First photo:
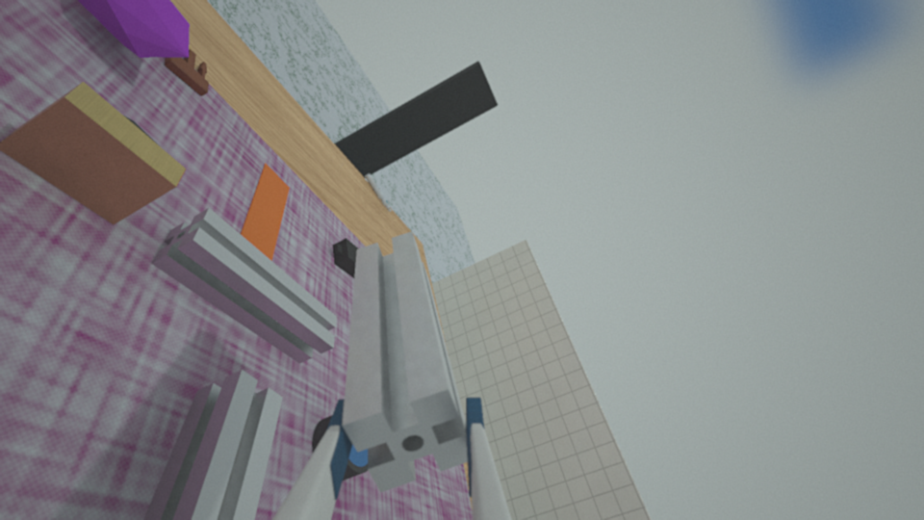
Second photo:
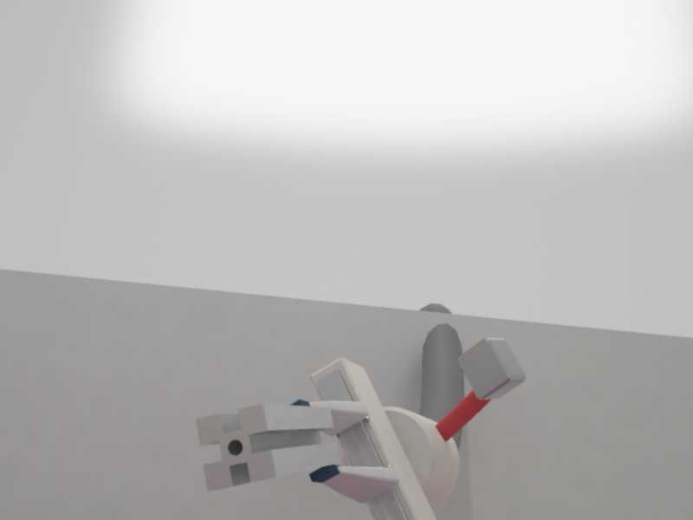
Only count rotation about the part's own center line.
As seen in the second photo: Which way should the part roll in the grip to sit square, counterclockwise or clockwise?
counterclockwise
